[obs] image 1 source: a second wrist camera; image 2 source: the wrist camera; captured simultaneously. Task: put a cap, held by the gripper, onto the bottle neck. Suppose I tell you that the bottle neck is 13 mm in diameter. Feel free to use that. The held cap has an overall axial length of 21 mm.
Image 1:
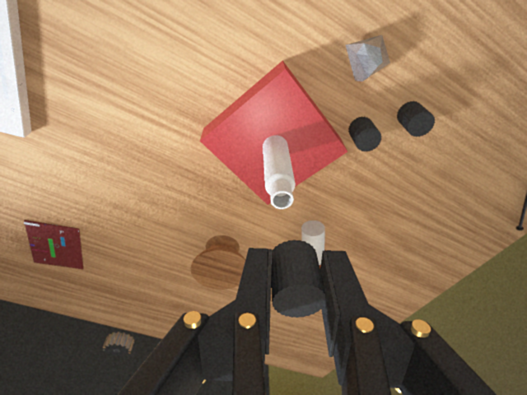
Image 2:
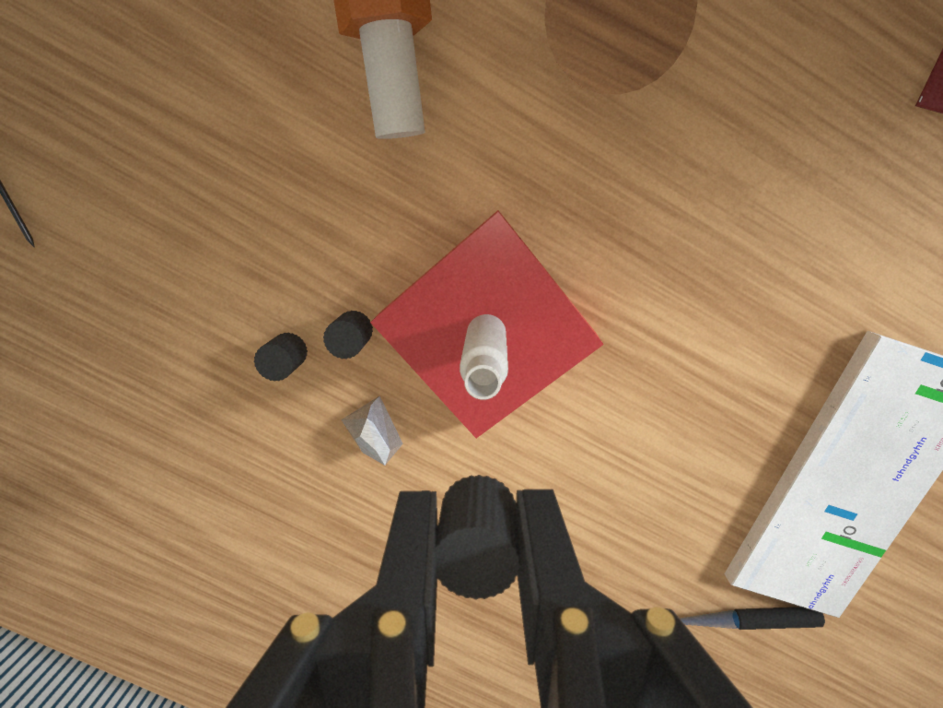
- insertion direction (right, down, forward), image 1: [-0.03, -0.60, 0.80]
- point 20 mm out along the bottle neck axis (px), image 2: (481, 405)
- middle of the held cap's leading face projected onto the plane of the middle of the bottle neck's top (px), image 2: (484, 417)
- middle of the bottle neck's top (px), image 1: (282, 200)
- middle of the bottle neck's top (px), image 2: (482, 382)
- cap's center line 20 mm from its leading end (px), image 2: (476, 560)
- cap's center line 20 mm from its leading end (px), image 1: (298, 298)
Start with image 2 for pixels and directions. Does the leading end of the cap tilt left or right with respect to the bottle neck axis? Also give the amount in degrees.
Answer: 0°
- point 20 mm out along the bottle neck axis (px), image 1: (285, 223)
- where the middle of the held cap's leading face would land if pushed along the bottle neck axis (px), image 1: (282, 180)
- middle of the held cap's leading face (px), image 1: (292, 256)
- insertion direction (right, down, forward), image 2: [0.05, -0.31, 0.95]
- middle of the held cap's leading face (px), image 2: (478, 507)
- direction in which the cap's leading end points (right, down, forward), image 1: [-0.03, -0.60, 0.80]
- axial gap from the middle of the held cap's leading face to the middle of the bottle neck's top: 55 mm
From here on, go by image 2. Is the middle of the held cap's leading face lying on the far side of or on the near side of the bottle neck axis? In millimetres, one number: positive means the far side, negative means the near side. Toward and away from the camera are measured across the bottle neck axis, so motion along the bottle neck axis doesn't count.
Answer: 13
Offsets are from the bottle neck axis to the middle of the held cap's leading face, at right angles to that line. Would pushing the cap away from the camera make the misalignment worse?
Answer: Yes
